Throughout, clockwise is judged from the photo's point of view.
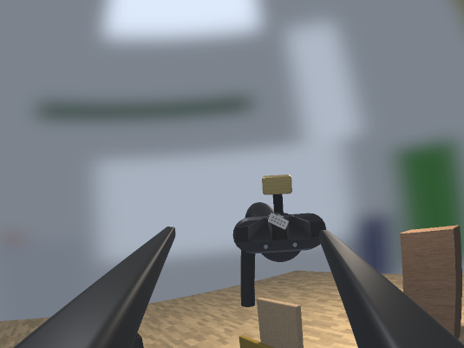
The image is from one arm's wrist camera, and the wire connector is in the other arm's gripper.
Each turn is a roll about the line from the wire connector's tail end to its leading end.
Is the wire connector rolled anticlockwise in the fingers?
No

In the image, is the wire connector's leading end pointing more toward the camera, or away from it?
Toward
